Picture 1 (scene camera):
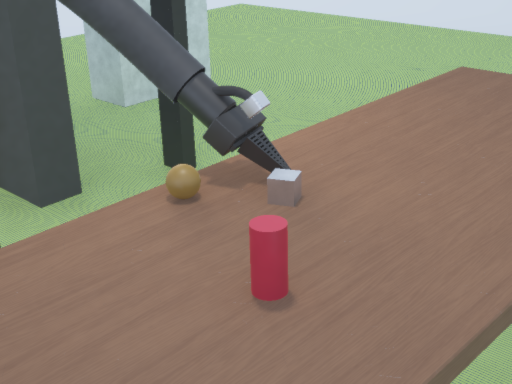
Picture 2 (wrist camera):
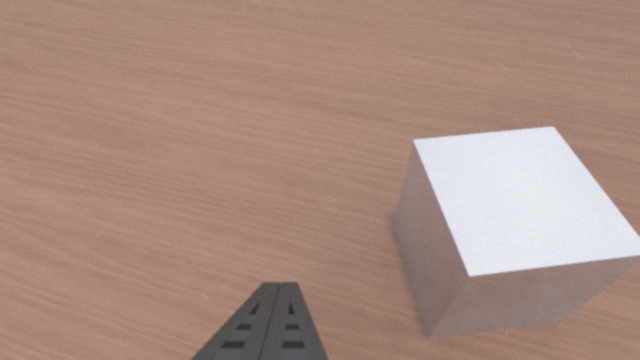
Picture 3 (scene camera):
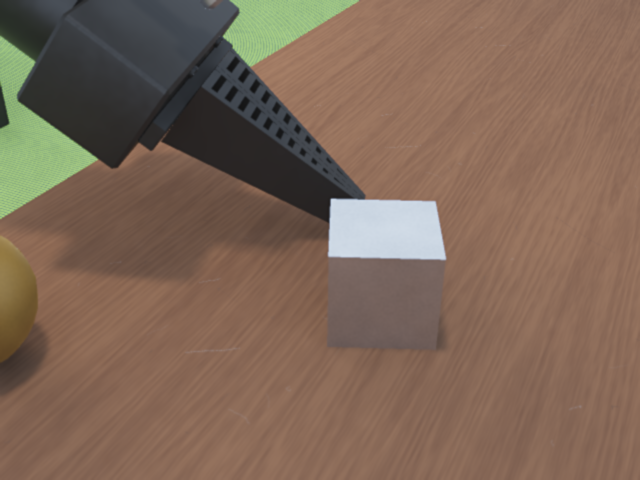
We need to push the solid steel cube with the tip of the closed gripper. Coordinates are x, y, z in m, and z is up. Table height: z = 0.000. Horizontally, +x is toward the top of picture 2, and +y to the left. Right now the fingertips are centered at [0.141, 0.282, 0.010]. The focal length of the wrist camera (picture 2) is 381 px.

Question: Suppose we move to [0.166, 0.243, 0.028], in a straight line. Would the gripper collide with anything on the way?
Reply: Yes
